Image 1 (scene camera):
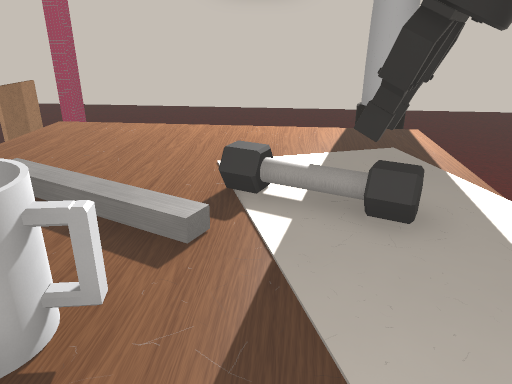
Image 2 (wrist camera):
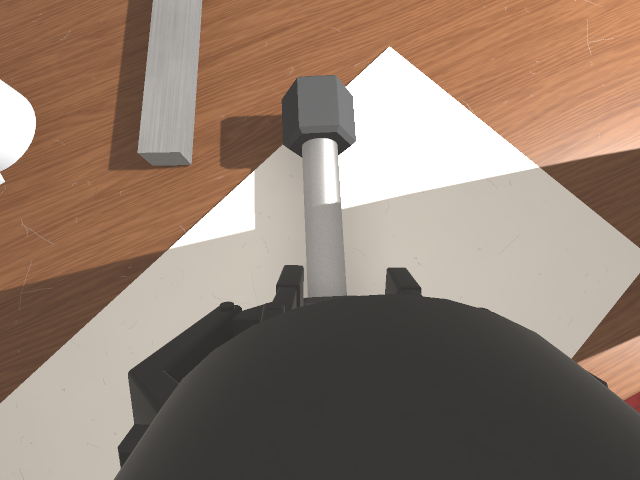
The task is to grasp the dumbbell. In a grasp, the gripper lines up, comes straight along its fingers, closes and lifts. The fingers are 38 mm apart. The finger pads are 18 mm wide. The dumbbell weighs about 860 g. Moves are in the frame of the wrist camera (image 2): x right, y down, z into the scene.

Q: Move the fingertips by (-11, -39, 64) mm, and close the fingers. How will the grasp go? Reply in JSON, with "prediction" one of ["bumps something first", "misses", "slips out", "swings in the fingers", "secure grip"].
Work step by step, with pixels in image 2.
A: Open fingertips: (292, 214) and (349, 215)
Their height above the table: 16 mm
Way in: clear.
The fingers overlap it by 23 mm from their tips.
Width at the pads: 25 mm
Once gripped, the pads press on it head-on.
Weight: about 860 g
Center of mass: (323, 218)
The pads can hold that.
Answer: {"prediction": "secure grip"}
